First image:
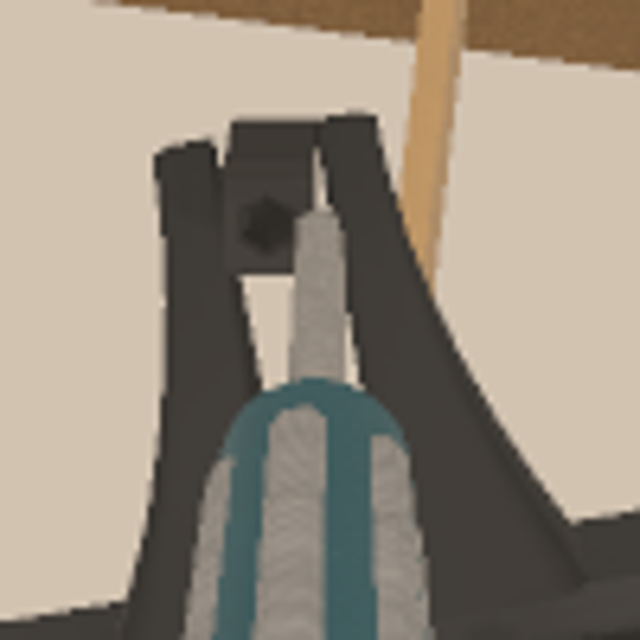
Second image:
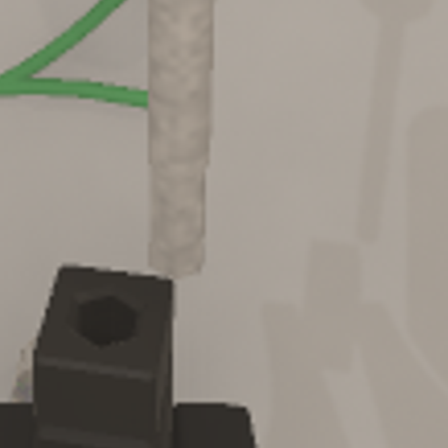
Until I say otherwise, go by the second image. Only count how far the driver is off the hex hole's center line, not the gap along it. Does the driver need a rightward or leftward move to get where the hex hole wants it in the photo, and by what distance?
Leftward, 5.6 mm
